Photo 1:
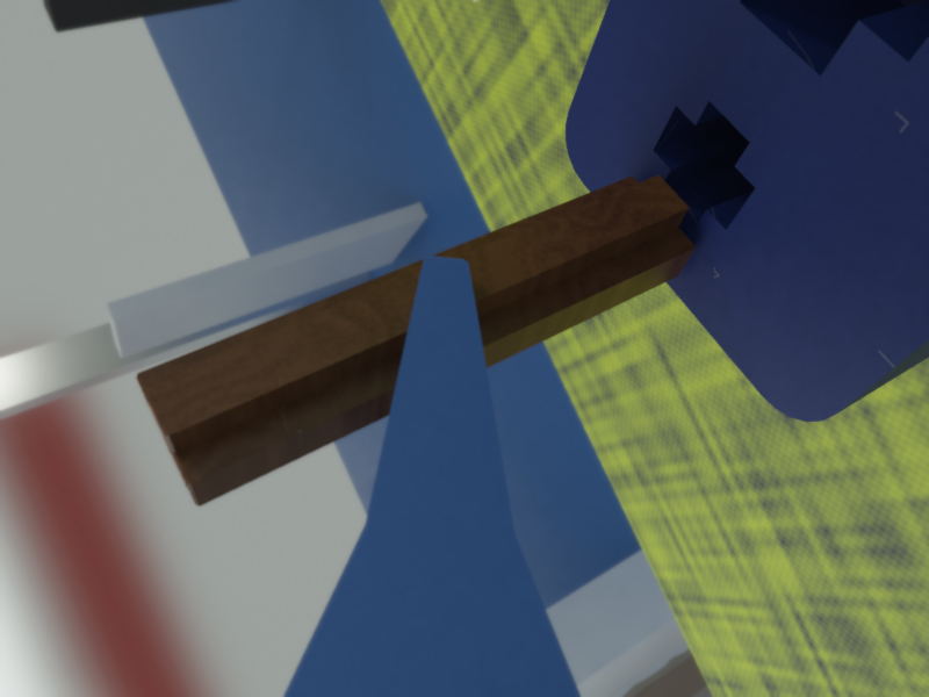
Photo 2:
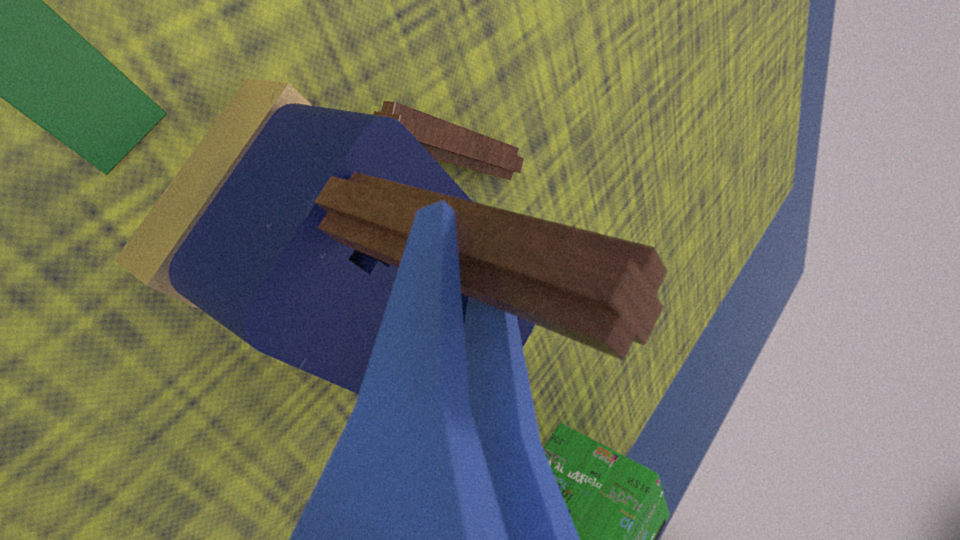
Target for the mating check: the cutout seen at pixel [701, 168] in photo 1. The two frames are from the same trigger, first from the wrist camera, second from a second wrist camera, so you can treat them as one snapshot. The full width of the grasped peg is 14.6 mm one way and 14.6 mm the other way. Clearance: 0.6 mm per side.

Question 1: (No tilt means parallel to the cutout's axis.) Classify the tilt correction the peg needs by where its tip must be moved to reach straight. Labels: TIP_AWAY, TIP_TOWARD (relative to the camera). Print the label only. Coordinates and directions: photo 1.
TIP_AWAY
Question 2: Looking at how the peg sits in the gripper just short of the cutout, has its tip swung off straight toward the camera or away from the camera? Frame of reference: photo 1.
Its tip has swung 2° toward the camera.
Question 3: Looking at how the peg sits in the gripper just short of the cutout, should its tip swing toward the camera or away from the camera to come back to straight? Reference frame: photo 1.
Its tip should swing 2° away from the camera.
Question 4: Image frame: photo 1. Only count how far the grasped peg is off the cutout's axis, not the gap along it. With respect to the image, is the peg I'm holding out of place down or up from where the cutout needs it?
down
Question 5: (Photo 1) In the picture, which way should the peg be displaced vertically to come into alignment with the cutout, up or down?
Up
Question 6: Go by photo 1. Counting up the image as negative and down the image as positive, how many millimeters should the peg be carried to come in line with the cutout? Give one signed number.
-5 mm
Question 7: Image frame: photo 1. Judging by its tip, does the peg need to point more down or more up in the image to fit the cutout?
down
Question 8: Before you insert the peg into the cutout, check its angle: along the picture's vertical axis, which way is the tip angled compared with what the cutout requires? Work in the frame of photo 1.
Up
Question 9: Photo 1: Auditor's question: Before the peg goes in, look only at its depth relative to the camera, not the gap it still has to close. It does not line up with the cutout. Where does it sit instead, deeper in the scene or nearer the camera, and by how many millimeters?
Deeper in the scene, 11 mm
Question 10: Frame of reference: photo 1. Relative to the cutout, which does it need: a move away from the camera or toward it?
toward
